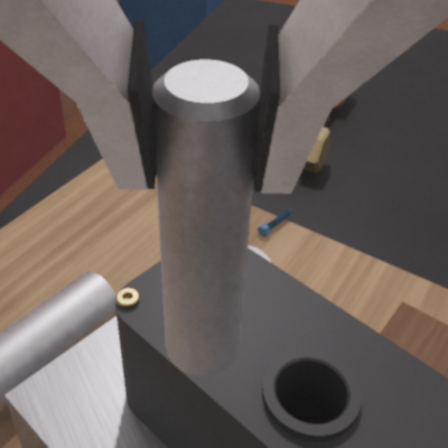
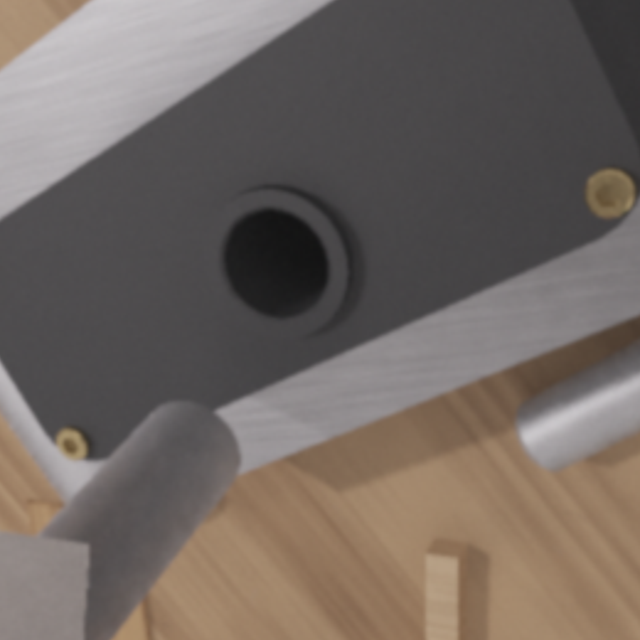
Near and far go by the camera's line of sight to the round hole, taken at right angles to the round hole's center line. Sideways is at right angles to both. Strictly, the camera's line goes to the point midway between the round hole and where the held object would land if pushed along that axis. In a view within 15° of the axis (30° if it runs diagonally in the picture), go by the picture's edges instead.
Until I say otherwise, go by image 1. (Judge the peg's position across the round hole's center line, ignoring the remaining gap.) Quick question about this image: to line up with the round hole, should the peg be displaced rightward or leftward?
It should be displaced rightward.
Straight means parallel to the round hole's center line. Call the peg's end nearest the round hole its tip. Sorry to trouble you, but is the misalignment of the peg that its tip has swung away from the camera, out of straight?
Yes
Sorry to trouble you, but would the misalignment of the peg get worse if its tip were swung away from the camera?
Yes
